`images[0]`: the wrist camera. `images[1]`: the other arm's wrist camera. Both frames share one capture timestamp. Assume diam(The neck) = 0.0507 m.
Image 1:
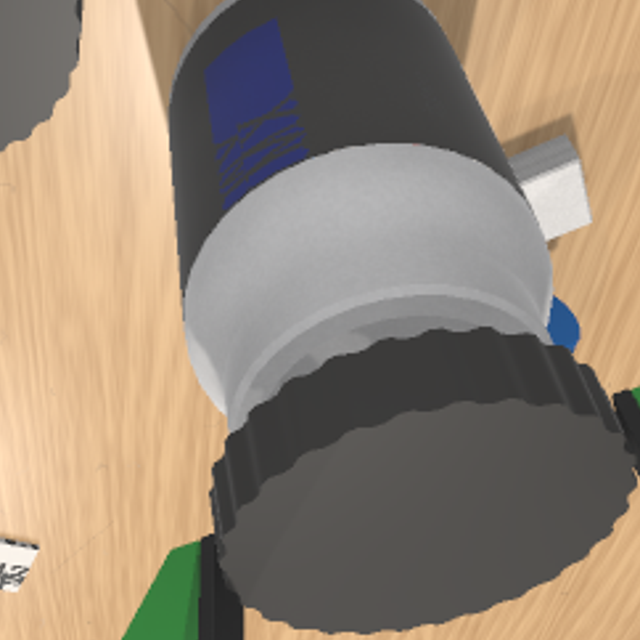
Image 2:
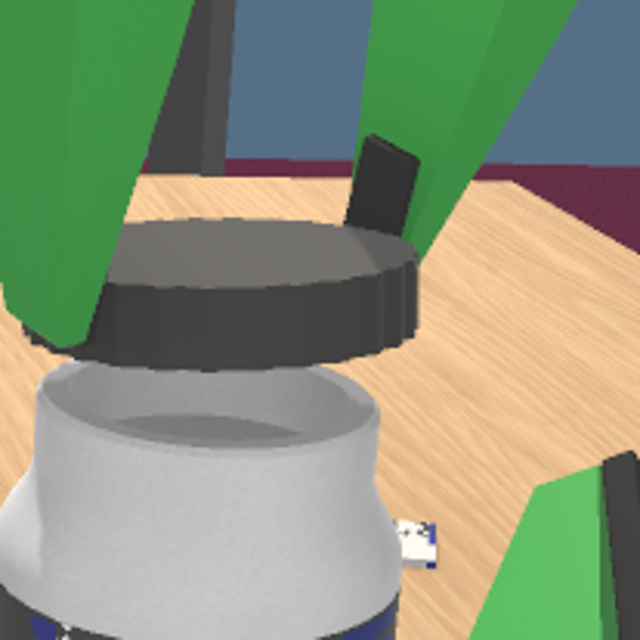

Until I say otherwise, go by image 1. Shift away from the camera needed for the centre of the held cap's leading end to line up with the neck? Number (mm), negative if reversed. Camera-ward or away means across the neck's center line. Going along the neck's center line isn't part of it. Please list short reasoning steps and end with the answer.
Image 1: leading end at [407, 469], neck at [395, 423]
Image 2: leading end at [223, 326], neck at [211, 392]
Let g be the gap along the axis, d the offset away from image 1's camera, and s the offset to the right in image 1
s ≈ 0.0 mm
In image 1 it looks 6.8 mm out along the axis: 0.74 g + 0.67 d = 6.8
In image 2 it looks 9.7 mm out along the axis: 0.95 g + 0.25 d - 0.19 s = 9.7
Solving: g = 10.6 mm, d = -1.6 mm
Answer: 1.6
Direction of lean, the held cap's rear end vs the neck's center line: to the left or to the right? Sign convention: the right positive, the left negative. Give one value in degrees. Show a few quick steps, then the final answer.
Leading end at [407, 469]
10 mm back along its center line: [425, 528]
If it were straight, that would be at [422, 524]
The difference has a component of 1.5 px to the right
At about 7.4 px/mm, that's 1.5 / 7.4 = 0.2 mm
Its rear end leans asin(0.2 / 10) = 1° that way, so its leading end points to the left
Answer: 1
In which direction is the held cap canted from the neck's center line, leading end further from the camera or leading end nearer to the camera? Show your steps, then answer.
Leading end at [407, 469]
10 mm back along its center line: [425, 528]
If it were straight, that would be at [422, 524]
The difference has a component of 4.7 px further from the camera
At about 4.35 px/mm, that's 4.7 / 4.35 = 1.1 mm
Its rear end leans asin(1.1 / 10) = 6° that way, so its leading end points nearer to the camera
Answer: Nearer
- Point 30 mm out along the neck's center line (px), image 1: [439, 587]
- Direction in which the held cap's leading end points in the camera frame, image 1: [-0.15, -0.80, 0.58]
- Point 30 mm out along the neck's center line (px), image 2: [225, 194]
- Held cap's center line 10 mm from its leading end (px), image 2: [222, 258]
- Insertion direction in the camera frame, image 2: [-0.11, 0.95, 0.30]
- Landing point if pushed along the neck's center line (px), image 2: [218, 396]
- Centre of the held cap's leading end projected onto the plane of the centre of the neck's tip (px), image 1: [393, 416]
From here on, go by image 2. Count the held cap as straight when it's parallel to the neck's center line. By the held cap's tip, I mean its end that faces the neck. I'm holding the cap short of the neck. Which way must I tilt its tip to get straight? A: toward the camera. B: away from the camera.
B
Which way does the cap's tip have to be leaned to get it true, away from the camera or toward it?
Away
